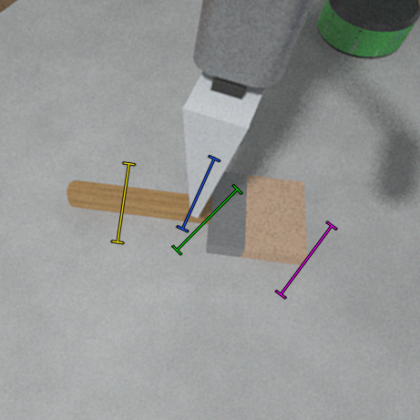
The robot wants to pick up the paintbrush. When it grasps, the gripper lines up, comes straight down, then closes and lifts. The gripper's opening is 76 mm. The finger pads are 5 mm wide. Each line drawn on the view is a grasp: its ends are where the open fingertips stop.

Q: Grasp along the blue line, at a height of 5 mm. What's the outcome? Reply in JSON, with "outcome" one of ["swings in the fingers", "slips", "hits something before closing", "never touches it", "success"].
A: {"outcome": "success"}
